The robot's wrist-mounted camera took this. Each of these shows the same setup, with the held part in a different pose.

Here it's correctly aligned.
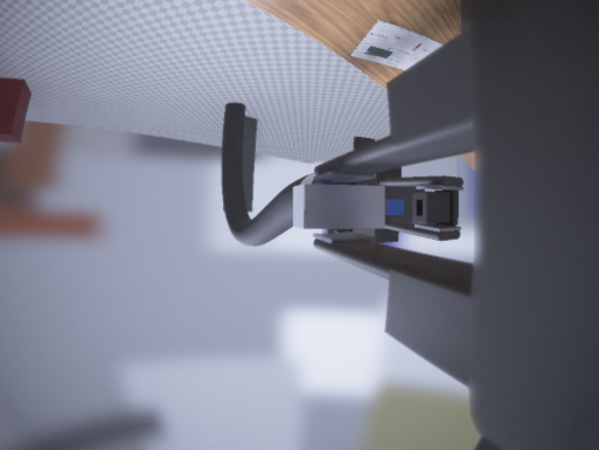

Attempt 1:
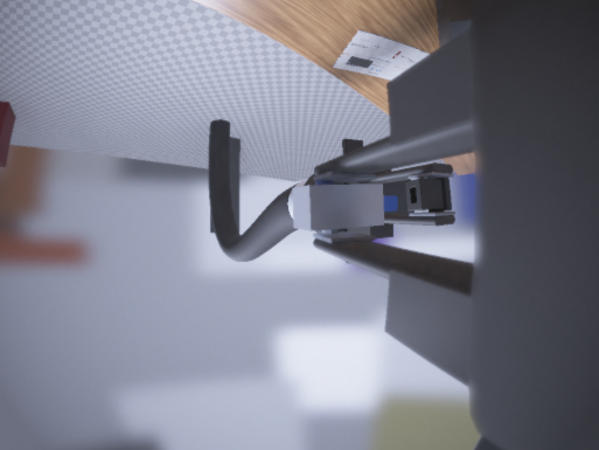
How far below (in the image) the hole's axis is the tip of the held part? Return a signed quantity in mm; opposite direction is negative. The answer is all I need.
+3.9

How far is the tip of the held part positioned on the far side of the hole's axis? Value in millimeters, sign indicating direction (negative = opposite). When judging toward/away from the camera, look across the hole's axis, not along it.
+0.4
